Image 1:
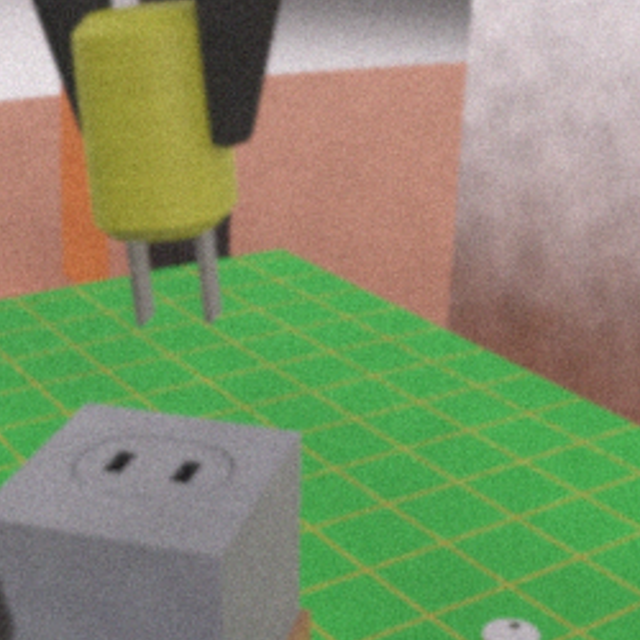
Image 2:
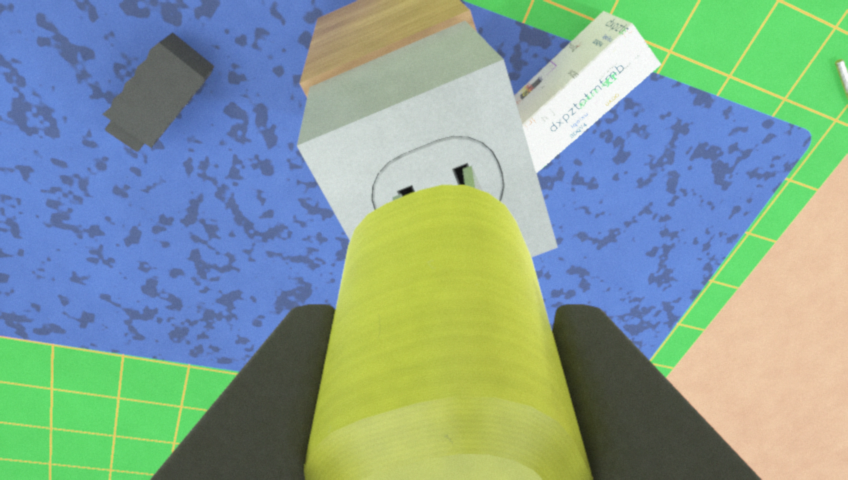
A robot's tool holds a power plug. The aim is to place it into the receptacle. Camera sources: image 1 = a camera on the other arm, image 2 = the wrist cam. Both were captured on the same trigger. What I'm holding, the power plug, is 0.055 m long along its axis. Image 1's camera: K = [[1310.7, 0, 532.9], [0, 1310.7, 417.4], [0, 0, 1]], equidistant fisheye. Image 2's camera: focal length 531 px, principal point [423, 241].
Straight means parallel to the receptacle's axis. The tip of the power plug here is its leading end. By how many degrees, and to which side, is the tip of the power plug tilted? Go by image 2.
7° to the right
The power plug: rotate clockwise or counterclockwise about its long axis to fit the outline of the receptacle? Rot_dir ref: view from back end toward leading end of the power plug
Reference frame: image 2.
clockwise
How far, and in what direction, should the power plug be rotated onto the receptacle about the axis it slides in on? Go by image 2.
4 degrees clockwise
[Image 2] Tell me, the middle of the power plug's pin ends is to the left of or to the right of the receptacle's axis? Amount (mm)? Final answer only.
0.1 mm left
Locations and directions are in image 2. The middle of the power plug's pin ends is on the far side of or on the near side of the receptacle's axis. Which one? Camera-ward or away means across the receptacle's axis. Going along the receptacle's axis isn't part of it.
near side
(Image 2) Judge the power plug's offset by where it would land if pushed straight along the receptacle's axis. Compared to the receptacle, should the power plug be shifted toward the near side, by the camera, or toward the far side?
Toward the far side, 12.1 mm.
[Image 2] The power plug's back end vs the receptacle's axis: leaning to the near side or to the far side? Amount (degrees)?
1° to the far side
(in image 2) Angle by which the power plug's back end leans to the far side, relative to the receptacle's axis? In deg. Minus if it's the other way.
+1
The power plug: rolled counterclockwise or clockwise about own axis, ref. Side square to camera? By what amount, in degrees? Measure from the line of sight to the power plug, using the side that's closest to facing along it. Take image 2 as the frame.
21° counterclockwise
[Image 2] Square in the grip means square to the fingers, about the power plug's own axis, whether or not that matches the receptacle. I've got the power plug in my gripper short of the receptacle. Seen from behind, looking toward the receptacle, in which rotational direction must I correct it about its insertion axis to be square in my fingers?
Clockwise
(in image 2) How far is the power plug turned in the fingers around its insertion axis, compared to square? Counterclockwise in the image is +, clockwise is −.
24°
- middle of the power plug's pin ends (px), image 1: [179, 320]
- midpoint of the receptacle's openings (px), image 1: [152, 466]
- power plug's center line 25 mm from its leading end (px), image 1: [163, 181]
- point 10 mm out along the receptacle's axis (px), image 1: [151, 414]
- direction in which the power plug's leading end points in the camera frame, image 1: [0.03, 0.92, 0.39]
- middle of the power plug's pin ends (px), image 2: [438, 195]
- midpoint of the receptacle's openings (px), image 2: [438, 193]
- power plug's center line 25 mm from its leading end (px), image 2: [443, 292]
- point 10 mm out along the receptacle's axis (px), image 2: [445, 215]
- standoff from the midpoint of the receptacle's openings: 23.2 mm
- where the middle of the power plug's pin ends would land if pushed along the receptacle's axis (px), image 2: [423, 143]
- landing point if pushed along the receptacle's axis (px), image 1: [181, 439]
